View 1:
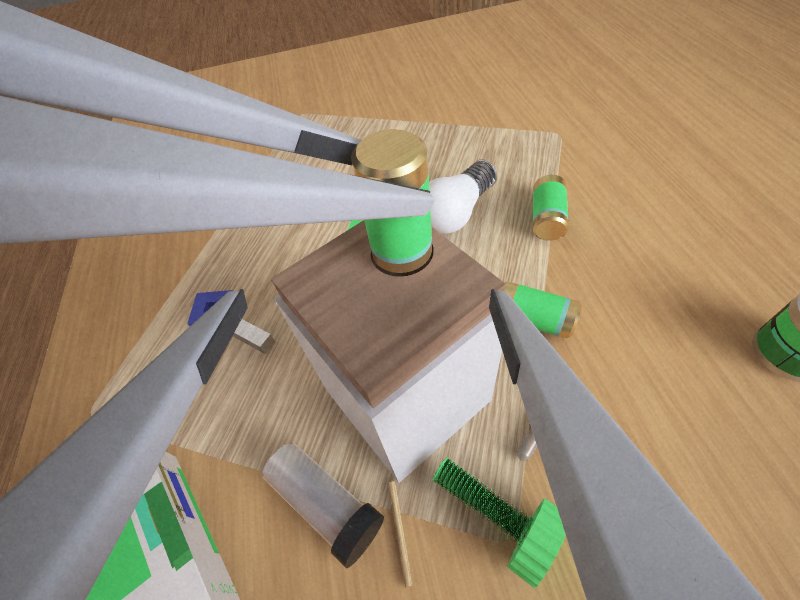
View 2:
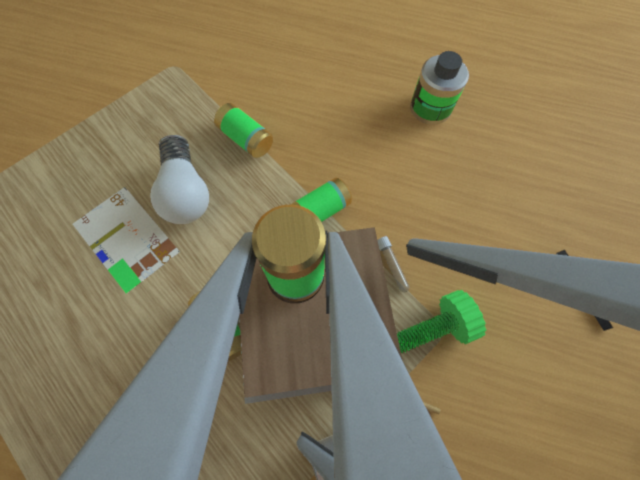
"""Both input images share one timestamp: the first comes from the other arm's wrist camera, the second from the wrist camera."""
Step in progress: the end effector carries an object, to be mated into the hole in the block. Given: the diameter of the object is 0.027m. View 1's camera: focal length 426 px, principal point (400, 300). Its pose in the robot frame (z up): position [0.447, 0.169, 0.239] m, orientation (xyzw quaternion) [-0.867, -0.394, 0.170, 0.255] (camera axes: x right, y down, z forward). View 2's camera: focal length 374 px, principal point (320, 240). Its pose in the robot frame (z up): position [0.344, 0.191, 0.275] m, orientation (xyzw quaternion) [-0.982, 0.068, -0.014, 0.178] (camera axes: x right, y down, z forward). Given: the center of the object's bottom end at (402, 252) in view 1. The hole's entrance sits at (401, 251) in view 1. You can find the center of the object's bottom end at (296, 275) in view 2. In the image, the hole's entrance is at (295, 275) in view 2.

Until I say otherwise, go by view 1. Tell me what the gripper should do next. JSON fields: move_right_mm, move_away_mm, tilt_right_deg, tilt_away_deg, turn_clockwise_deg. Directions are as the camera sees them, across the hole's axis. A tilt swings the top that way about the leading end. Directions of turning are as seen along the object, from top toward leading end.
{"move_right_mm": -0.1, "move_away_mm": 0.6, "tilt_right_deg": 0, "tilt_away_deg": 0, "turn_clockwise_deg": 0}
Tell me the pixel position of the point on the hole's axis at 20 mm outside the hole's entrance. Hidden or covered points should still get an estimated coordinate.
(397, 219)
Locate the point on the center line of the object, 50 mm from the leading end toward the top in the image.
(389, 158)
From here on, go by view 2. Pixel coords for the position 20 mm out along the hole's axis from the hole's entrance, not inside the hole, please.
(292, 263)
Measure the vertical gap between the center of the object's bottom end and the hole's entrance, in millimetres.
0.2 mm
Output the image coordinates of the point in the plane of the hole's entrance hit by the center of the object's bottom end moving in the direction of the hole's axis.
(296, 275)
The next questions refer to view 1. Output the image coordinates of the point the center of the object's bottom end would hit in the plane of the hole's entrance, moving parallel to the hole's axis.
(402, 252)
